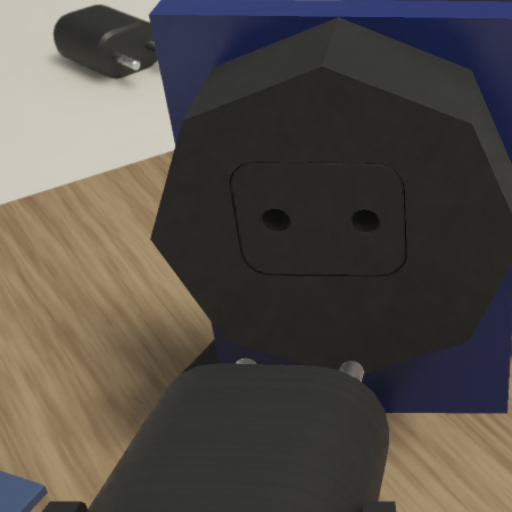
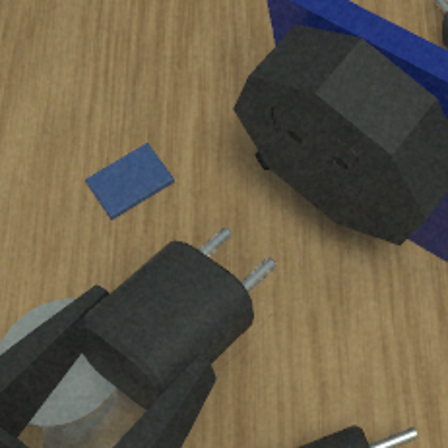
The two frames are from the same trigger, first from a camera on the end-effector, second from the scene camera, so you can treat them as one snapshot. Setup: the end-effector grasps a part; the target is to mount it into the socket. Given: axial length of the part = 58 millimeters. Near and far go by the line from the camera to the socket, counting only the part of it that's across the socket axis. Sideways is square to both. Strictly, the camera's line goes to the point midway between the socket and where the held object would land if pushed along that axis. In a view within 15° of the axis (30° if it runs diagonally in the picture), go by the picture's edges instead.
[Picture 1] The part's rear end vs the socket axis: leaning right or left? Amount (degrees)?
left, 5.4°

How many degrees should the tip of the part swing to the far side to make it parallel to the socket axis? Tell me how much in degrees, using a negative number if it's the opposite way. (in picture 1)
-10.3

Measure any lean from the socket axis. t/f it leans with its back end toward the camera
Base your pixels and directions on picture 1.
true

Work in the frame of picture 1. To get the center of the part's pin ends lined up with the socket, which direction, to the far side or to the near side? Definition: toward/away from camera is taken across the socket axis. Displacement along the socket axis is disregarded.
near side

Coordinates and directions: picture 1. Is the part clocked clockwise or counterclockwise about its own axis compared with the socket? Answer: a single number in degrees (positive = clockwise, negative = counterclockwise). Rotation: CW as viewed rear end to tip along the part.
-0.6
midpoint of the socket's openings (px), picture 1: (320, 221)
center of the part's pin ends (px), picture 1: (299, 368)
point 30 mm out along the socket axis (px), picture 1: (298, 312)
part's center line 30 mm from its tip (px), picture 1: (256, 475)
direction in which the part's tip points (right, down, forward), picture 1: [0.04, -0.40, 0.92]
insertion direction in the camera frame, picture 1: [0.00, -0.57, 0.82]
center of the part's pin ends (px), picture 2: (249, 246)
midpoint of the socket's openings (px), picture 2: (316, 150)
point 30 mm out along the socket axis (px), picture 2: (261, 216)
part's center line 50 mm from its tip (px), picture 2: (137, 350)
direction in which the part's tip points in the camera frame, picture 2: [0.60, -0.48, 0.64]
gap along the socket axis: 38.6 mm
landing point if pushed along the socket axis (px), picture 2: (321, 161)
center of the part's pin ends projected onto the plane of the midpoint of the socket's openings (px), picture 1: (328, 244)
